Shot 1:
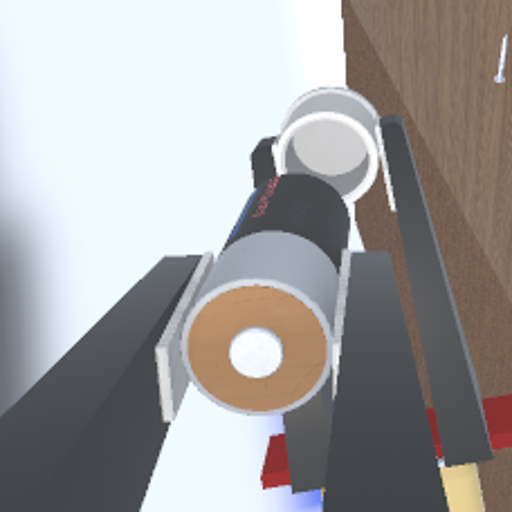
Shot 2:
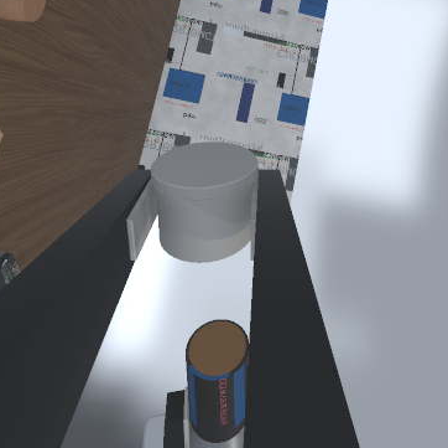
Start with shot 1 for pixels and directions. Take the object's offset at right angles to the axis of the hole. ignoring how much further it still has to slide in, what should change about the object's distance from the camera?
make it farther

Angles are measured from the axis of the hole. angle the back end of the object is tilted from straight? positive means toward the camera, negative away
+2°

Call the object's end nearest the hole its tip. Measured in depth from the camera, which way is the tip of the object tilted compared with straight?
Away from the camera

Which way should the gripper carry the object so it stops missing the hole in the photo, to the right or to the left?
It should carry it to the right.
